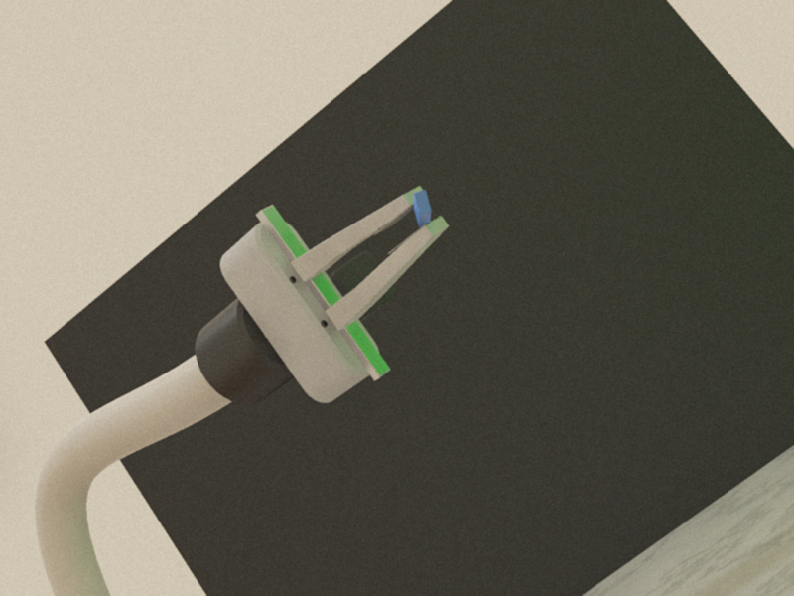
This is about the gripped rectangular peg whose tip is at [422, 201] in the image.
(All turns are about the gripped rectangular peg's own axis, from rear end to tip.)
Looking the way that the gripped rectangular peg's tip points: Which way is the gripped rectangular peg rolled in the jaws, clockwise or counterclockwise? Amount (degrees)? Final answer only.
counterclockwise, 21°
